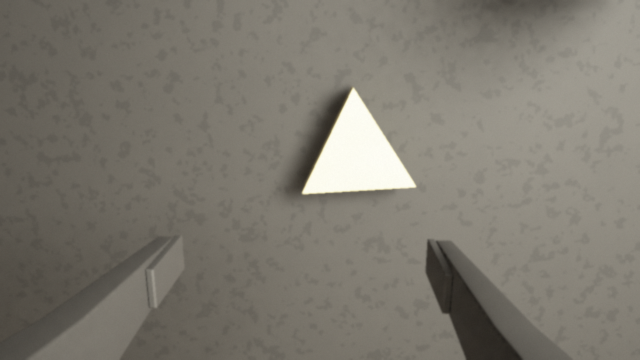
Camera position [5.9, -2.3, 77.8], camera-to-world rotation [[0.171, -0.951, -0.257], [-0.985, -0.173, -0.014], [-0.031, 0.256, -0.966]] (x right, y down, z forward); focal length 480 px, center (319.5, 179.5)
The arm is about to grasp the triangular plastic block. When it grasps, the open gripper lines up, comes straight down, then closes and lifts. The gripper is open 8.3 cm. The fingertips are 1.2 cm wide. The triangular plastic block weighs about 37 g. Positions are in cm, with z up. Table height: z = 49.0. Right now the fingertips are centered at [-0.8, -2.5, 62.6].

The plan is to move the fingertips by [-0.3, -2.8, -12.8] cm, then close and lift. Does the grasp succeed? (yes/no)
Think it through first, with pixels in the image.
Open fingertips: [293, 180] and [431, 181]
Their height above the table: 0.8 cm
Way in: clear.
The fingers overlap it by 1.4 cm from their tips.
Width at the pads: 6.4 cm
Once gripped, the pads press on it head-on.
Weight: about 37 g
Center of mass: [356, 153], 1.8 cm horizontally from the middle of where it's gripped
The pads can hold that.
Answer: yes

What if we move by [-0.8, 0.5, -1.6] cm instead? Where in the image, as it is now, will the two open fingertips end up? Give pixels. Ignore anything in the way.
[182, 252] and [401, 256]

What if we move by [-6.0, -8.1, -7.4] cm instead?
[367, 324] and [526, 328]

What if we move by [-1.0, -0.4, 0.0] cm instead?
[191, 280] and [430, 284]

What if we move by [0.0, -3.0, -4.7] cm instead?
[284, 220] and [474, 223]

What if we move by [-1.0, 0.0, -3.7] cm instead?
[208, 238] and [404, 240]

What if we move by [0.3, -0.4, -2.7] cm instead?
[214, 220] and [424, 222]

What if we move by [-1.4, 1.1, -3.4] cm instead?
[178, 244] and [376, 247]
